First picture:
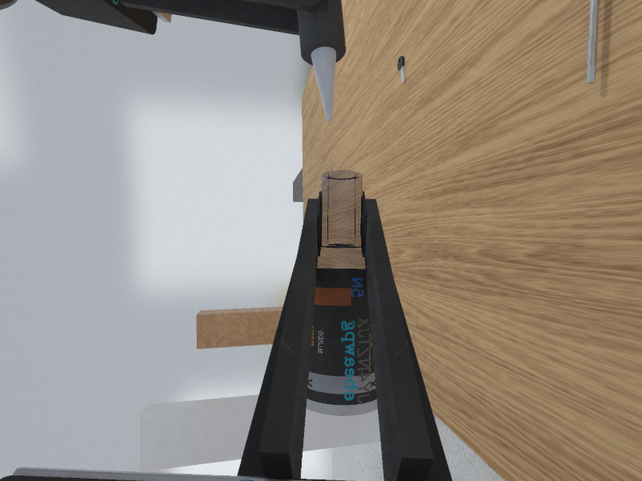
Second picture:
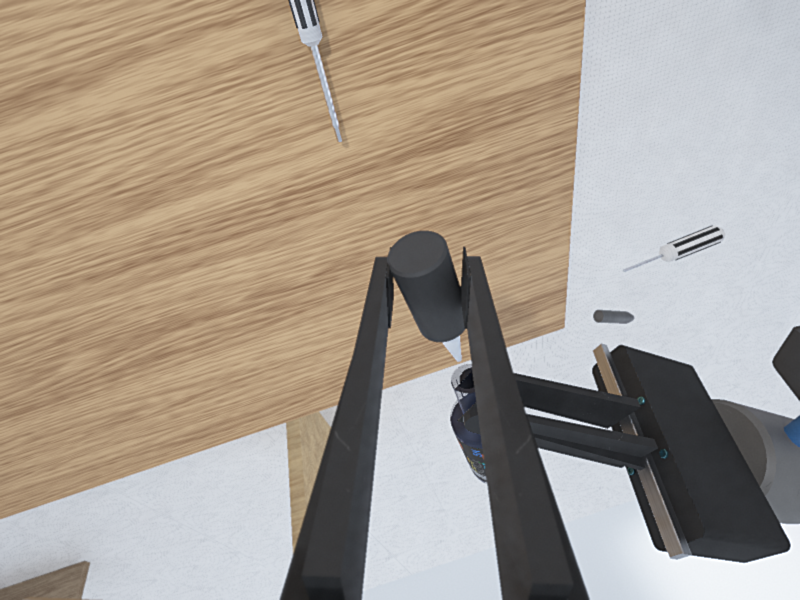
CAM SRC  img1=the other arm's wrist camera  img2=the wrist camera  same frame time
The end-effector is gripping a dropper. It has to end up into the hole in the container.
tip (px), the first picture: (329, 120)
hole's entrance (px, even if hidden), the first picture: (341, 175)
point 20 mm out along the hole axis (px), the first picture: (342, 132)
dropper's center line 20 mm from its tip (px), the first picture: (325, 78)
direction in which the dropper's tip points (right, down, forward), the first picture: [0.08, 0.99, -0.08]
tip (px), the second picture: (459, 359)
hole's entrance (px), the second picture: (468, 378)
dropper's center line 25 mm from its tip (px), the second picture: (447, 330)
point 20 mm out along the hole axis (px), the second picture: (460, 356)
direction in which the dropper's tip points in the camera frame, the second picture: [0.30, 0.59, 0.75]
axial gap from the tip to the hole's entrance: 26 mm
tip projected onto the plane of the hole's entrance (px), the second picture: (469, 388)
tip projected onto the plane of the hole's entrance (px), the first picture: (328, 175)
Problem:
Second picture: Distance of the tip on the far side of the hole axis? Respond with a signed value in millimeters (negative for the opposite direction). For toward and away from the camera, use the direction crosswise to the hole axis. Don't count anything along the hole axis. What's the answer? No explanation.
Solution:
-6
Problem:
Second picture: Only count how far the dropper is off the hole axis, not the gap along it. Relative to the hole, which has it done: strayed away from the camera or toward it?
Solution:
toward
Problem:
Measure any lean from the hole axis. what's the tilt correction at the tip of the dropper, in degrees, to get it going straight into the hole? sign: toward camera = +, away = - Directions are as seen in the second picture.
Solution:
+5.5°
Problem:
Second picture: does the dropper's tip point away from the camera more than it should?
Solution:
yes
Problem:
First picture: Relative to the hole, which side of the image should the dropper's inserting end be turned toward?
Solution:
Left
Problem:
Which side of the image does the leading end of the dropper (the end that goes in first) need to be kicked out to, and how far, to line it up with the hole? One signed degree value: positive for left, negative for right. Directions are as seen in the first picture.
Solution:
5.6°
